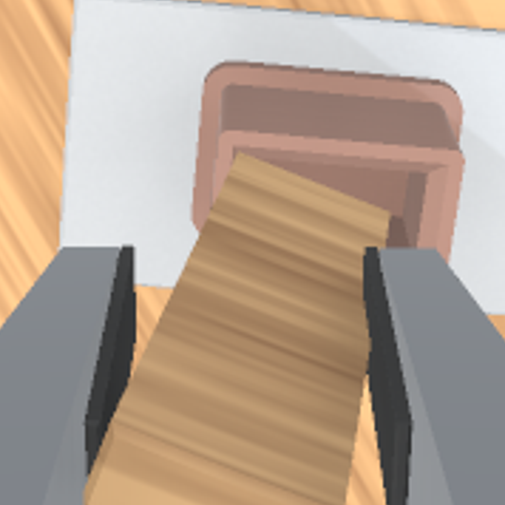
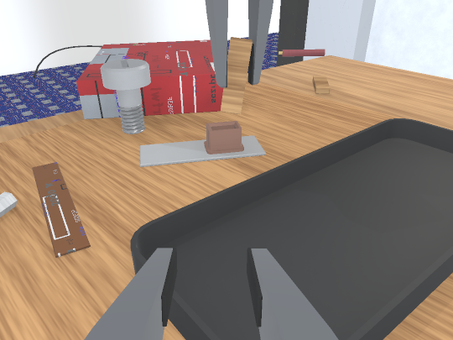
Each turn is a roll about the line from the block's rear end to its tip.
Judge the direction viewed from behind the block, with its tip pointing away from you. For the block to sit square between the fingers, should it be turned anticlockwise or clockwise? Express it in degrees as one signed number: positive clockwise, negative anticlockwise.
-20.1
